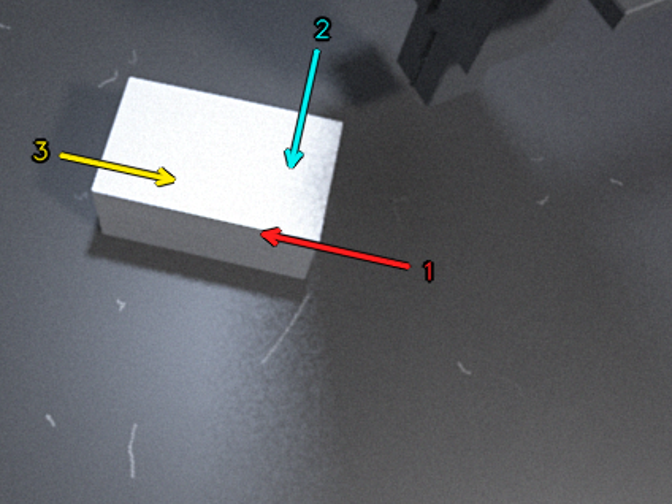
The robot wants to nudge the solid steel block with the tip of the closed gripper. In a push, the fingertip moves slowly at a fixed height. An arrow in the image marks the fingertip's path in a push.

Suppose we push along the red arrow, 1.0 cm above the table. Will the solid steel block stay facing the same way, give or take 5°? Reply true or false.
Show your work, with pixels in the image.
The push goes from [407, 266] to [264, 234].
In the image, it goes mostly left.
The center of mass is at [218, 179]. Projected to the push's height, it's at [217, 187].
The push's line passes below the center of mass.
Pushing left, below the center of mass, turns it clockwise.
Answer: false
